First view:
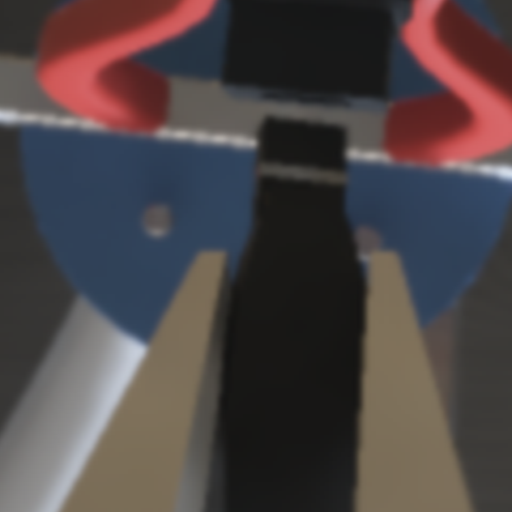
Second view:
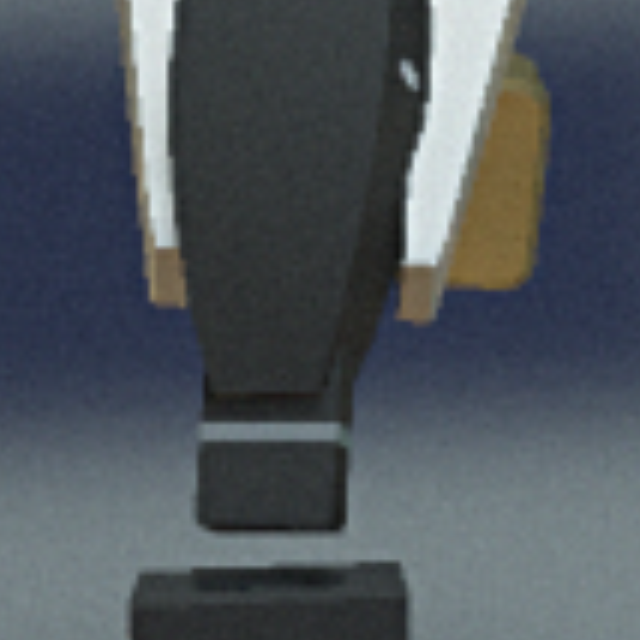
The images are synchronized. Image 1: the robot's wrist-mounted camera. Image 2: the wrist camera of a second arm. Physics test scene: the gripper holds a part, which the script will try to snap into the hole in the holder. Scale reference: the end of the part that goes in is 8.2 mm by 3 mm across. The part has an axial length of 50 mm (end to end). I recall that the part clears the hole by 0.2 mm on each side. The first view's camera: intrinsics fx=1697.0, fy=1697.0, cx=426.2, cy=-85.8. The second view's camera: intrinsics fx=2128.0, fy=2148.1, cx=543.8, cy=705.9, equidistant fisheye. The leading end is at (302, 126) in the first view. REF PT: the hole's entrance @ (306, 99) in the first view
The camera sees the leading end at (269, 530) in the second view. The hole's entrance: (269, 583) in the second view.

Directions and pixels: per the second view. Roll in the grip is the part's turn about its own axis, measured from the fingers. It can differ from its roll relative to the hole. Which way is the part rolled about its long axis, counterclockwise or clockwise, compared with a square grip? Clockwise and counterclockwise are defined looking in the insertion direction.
Clockwise

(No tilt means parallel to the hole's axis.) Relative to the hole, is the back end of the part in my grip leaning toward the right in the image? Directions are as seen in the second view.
Yes

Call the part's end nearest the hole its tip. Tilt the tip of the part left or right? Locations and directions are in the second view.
Right

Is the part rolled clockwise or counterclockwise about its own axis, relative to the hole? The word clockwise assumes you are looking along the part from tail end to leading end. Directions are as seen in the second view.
Clockwise

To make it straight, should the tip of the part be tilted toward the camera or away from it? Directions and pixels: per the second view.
The tip should be tilted 19° away from the camera.
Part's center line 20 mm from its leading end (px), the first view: (293, 333)
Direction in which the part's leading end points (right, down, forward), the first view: [0.00, -0.85, 0.53]
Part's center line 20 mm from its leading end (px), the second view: (293, 193)
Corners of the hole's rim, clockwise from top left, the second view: (194, 580), (343, 574), (345, 586), (192, 592)
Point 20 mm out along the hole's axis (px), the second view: (258, 226)
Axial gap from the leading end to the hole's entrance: 2.7 mm
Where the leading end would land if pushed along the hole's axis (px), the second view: (270, 577)
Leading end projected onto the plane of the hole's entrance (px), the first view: (305, 97)
